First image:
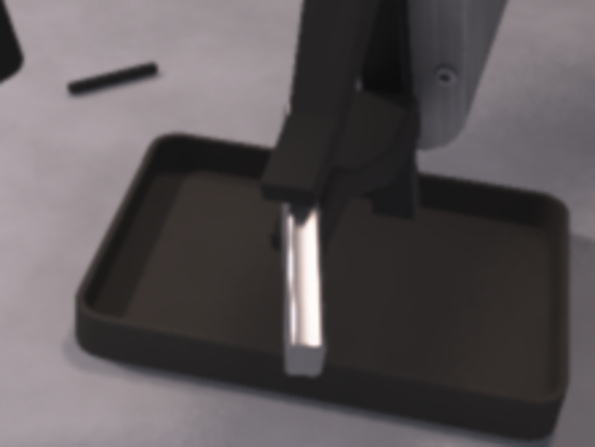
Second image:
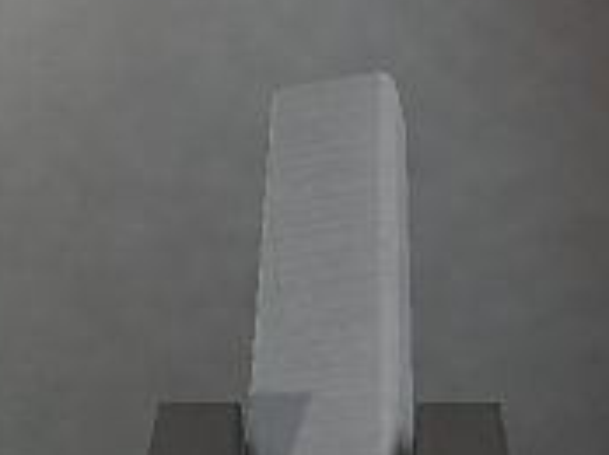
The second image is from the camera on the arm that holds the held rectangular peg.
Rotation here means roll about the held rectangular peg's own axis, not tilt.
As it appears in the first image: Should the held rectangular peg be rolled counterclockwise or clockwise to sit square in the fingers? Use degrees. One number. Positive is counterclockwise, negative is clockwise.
12.5
